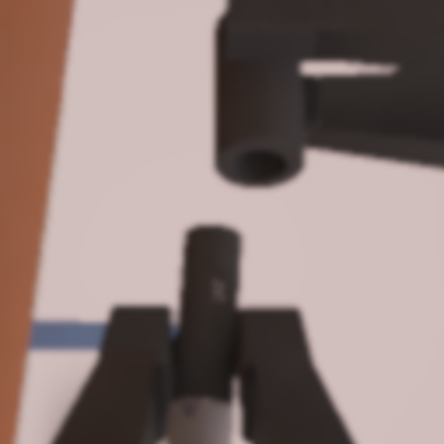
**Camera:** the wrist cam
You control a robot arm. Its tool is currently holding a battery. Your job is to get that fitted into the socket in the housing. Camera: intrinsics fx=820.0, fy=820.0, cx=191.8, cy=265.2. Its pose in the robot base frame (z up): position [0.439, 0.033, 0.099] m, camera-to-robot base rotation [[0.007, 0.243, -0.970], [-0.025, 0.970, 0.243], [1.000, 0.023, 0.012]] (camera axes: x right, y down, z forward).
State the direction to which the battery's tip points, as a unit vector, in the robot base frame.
[-0.60, -0.80, 0.05]
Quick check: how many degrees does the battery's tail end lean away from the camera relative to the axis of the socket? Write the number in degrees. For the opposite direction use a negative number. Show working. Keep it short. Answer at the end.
If it were straight, the battery would be seen about 62° from end-on
It's seen about 65° from end-on
Its tail end leans 65 - 62 = 3° farther from the camera, so its tip points closer to the camera
Final answer: 3
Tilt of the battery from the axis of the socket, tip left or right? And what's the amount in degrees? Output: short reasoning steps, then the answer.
Tip at (213, 234)
30 mm back along its center line: (202, 402)
If it were straight, that would be at (211, 400)
The difference has a component of 9.6 px left
At about 6.2 px/mm, that's 9.6 / 6.2 = 1.5 mm
Its tail end leans asin(1.5 / 30) = 3° that way, so its tip points right
Final answer: 3° right
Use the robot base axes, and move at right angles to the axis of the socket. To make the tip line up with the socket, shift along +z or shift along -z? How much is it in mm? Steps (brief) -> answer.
Move right ≈ 8.6 mm, along [0.06, -0.04, 1.00]
Move farther from the camera ≈ 7.1 mm, along [-0.77, 0.64, 0.07]
z: 8.6 × 1.0 + 7.1 × 0.07 = 9.1 mm
Final answer: 9.1 mm +z
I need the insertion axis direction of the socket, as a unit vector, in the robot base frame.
[-0.64, -0.77, 0.00]
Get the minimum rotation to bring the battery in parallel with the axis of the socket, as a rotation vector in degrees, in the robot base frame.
[2, -2, -3]
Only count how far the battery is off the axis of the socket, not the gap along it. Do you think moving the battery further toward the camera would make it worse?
Yes
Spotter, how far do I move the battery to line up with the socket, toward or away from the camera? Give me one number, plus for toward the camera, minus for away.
-7.1 mm
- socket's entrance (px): (259, 166)
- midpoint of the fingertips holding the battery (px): (205, 340)
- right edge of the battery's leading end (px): (241, 235)
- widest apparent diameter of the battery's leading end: 57 px
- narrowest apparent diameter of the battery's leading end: 24 px
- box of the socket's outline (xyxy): [230, 150, 288, 181]
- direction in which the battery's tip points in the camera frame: [0.07, -0.92, 0.38]
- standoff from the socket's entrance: 18.6 mm
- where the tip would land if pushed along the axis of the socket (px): (214, 146)
